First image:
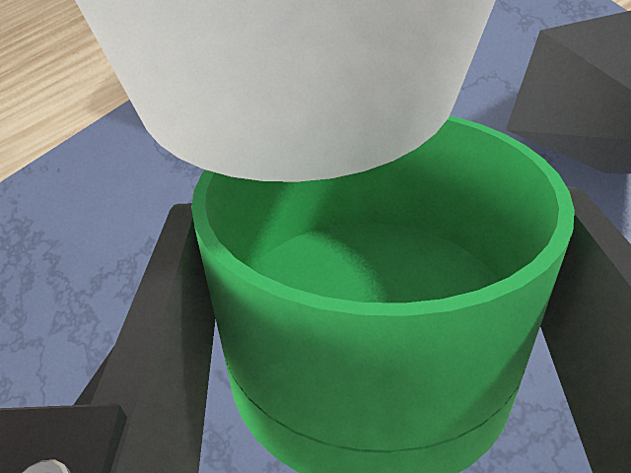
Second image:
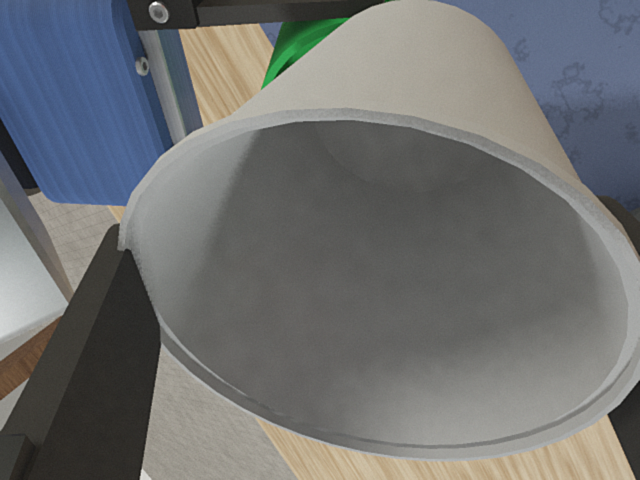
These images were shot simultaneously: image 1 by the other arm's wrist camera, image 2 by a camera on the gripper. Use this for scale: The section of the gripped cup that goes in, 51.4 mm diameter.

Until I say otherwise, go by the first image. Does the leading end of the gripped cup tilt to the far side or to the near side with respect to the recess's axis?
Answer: far side
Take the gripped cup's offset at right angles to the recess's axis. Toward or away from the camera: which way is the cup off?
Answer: Away from the camera
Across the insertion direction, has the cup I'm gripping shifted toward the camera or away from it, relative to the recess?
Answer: It has shifted away from the camera.
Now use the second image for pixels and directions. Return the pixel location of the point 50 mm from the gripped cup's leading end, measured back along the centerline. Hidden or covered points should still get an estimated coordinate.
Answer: (378, 248)
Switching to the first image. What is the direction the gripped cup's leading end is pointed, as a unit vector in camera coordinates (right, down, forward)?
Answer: [0.03, 0.68, 0.73]
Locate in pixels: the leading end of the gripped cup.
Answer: (297, 78)
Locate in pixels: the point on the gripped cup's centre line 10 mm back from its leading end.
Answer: (293, 18)
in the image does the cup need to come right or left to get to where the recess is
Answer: right
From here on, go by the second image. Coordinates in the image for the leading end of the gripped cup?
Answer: (408, 108)
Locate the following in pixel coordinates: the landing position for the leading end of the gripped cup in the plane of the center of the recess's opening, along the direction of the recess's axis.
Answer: (405, 84)
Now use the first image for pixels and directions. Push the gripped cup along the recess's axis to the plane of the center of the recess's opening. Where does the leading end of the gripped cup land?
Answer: (301, 148)
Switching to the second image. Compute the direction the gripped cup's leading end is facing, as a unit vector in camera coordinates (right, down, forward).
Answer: [0.23, -0.67, 0.70]
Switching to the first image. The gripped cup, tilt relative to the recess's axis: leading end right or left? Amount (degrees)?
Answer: left, 1°
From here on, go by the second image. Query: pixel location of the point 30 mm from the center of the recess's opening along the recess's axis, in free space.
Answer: (358, 191)
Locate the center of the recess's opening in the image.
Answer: (359, 126)
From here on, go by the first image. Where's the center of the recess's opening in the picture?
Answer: (376, 182)
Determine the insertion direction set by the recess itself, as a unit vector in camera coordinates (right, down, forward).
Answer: [0.04, 0.79, 0.61]
